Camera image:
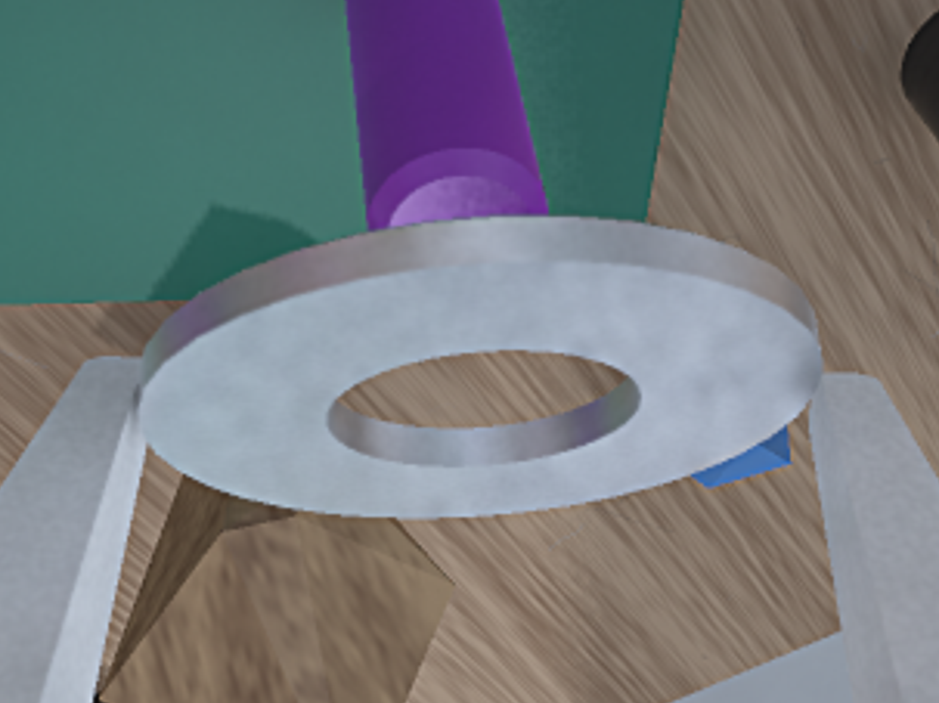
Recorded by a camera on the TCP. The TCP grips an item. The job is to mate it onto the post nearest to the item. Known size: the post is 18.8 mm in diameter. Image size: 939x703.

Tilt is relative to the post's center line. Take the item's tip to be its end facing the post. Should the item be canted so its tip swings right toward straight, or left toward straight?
Left
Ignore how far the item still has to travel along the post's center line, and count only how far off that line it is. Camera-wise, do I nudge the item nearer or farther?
nearer
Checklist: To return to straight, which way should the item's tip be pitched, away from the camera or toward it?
The tip should be pitched 22.9° away from the camera.
